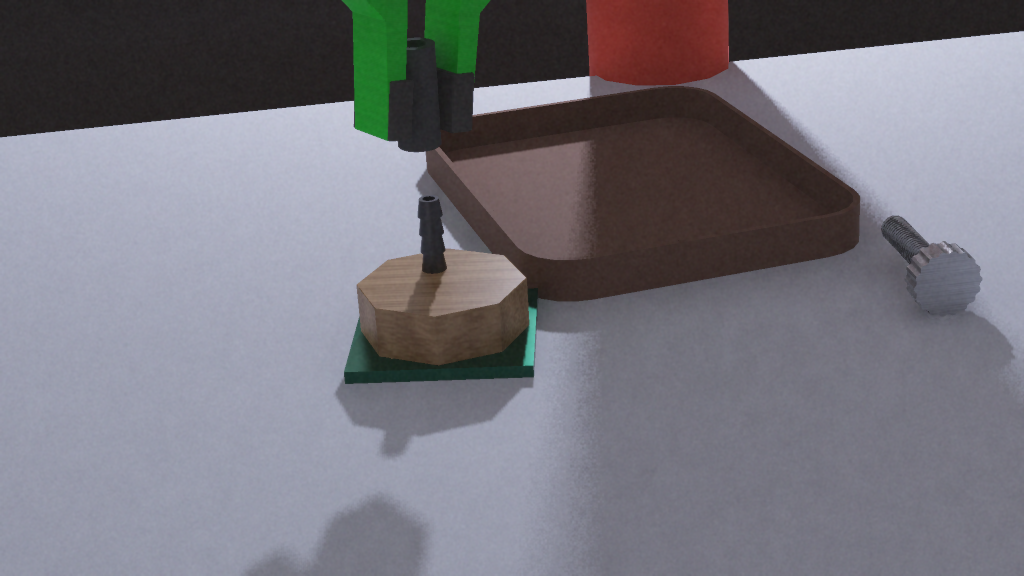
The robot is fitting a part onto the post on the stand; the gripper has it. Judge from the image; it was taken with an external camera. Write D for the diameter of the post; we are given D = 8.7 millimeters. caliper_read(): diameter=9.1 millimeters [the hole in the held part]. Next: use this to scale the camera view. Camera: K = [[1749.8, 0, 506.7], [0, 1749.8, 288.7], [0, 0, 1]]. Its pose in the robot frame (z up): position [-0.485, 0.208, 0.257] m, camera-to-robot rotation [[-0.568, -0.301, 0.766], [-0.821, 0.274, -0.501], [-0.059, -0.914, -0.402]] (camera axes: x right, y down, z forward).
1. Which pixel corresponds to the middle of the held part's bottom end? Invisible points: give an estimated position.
(419, 145)
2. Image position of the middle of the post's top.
(428, 198)
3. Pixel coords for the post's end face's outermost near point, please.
(428, 202)
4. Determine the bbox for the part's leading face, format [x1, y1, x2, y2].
[398, 138, 441, 152]
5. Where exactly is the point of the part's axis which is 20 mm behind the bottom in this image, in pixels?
(415, 88)
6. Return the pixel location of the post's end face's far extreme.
(428, 195)
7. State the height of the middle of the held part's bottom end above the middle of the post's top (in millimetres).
18.8
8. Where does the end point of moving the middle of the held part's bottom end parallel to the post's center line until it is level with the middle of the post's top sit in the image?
(424, 197)
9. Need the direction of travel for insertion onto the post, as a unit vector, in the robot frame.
[0.00, 0.00, -1.00]
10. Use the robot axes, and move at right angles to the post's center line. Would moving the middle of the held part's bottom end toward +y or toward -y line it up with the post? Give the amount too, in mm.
0.6 mm -y
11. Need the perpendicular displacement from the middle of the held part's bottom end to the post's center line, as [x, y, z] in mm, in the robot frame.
[-1.8, -0.6, 0.0]
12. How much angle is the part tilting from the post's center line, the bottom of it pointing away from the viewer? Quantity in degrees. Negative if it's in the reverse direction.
0
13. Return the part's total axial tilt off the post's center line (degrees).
1
